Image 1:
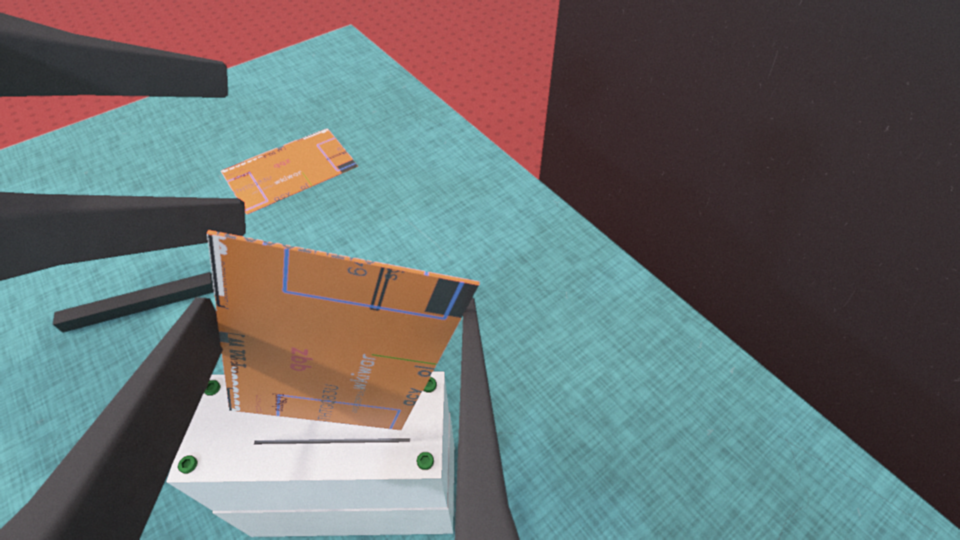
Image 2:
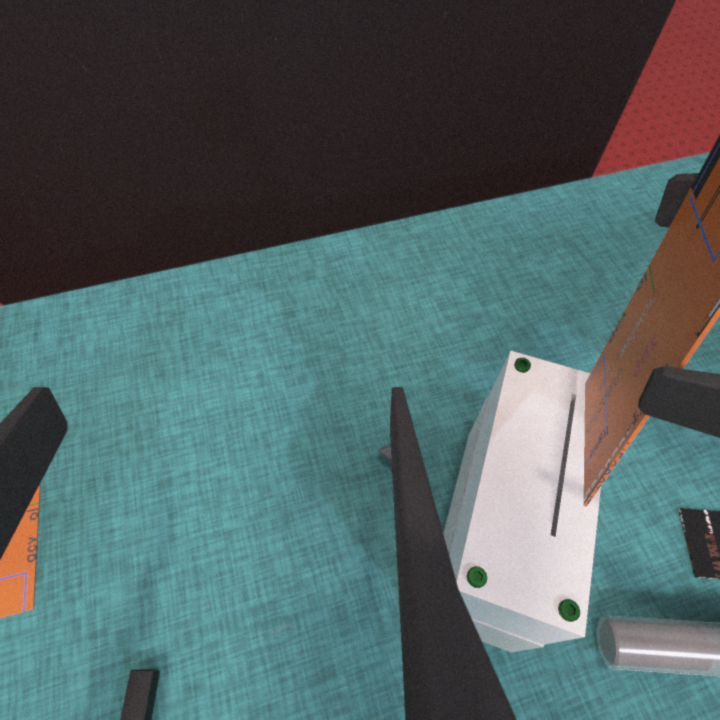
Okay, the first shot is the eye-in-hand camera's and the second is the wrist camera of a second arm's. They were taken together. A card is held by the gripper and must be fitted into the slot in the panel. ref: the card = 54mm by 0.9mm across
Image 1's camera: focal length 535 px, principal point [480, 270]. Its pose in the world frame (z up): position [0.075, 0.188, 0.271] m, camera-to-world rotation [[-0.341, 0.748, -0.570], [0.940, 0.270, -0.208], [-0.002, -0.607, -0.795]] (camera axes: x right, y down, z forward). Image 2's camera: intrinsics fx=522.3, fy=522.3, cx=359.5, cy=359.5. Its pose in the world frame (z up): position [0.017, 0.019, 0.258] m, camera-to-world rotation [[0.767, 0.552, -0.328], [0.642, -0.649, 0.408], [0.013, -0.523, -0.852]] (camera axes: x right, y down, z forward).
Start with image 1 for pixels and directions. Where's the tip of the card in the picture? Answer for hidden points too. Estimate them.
[318, 420]

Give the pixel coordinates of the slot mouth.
[332, 441]

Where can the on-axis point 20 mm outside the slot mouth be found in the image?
[318, 419]

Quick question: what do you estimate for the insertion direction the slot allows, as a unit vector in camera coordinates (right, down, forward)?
[0.00, 0.61, 0.80]

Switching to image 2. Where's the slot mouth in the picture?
[564, 459]

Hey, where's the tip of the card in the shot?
[585, 437]

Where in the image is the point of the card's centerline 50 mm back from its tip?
[662, 310]

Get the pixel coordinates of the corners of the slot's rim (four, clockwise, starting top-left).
[571, 394], [576, 396], [555, 535], [550, 533]

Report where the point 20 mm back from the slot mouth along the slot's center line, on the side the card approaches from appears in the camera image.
[586, 437]

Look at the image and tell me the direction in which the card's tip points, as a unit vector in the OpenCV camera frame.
[-0.10, 0.75, 0.66]

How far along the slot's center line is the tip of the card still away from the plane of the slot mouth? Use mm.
19.4 mm

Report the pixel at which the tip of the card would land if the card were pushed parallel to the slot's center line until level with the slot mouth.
[564, 460]

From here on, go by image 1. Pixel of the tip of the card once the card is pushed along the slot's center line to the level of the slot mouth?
[331, 441]

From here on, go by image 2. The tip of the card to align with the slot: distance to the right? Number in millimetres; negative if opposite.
0.0

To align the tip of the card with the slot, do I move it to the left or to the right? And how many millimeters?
0.0 mm

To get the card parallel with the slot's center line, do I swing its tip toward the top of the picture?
Yes

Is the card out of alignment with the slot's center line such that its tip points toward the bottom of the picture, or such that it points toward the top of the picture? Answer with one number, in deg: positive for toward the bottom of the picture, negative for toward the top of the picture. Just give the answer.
+17.0

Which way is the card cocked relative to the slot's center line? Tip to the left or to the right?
Left

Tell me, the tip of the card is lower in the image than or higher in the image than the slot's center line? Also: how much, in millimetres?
Lower, 0.1 mm

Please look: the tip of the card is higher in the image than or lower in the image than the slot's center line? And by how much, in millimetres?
Lower, 0.1 mm

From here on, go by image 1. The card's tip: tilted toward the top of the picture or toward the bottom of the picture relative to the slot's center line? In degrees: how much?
Down, 0.8°
